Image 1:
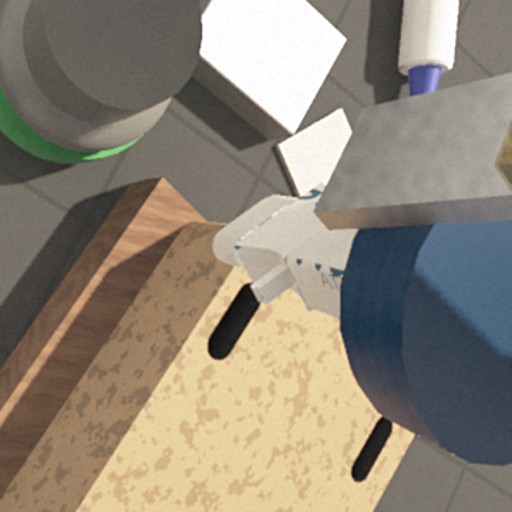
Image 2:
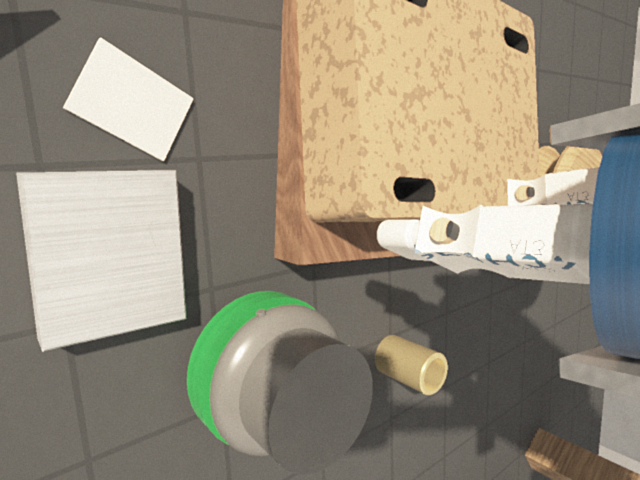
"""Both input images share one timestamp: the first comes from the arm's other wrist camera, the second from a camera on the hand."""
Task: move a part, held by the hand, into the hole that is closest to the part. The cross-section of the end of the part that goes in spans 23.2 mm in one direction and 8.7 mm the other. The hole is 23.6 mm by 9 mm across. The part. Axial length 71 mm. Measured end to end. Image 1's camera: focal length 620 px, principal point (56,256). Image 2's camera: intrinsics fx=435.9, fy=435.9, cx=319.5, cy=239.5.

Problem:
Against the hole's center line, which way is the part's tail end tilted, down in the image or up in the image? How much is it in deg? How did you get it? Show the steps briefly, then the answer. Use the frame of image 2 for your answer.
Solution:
Tip at (397,240)
50 mm back along its center line: (569,246)
If it were straight, that would be at (558,236)
The difference has a component of 12.3 px down in the image
At about 4.18 px/mm, that's 12.3 / 4.18 = 2.9 mm
Its tail end leans asin(2.9 / 50) = 3° that way, so its tip points up in the image
So: 3° down

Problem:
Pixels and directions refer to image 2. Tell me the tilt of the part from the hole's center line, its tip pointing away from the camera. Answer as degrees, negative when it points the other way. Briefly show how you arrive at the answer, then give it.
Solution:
If it were straight, the part would be seen about 48° from end-on
It's seen about 56° from end-on
Its tail end leans 56 - 48 = 8° farther from the camera, so its tip points closer to the camera
So: -8

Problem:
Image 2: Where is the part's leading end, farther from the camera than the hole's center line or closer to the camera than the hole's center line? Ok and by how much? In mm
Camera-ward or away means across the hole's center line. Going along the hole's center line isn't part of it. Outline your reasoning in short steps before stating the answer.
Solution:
Image 2: tip at (397,240), hole at (415,189)
Image 1: tip at (248,228), hole at (234,321)
Let g be the gap along the axis, d the offset away from image 2's camera, and s the offset downward in image 2
s ≈ 16.7 mm
In image 2 it looks -7.6 mm out along the axis: 0.77 g + 0.63 d - 0.04 s = -7.6
In image 1 it looks -23.2 mm across the axis (down is positive): 0.95 d - 0.31 s = -23.2
Solving: g = 6.5 mm, d = -19.0 mm
So: 19.0 mm closer

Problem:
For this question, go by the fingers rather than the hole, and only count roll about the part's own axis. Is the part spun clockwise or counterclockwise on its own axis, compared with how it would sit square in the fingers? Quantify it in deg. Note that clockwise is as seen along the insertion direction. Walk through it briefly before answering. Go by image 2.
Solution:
Across its tip, its midline runs from (395,252) to (399,228)
Square in the fingers, that would run from (397,253) to (397,227)
So it's rolled about 18° clockwise
So: 18° clockwise

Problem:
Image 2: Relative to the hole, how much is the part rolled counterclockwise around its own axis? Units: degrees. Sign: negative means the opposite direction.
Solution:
-18

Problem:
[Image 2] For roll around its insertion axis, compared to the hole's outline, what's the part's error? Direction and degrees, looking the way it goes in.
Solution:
Clockwise 18°
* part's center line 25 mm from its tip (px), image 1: (319,243)
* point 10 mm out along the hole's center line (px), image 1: (262,329)
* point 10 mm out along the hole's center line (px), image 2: (438,186)
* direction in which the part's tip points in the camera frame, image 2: [-0.71, -0.03, 0.70]
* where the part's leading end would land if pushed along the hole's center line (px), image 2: (382,240)
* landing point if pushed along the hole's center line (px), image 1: (230,226)
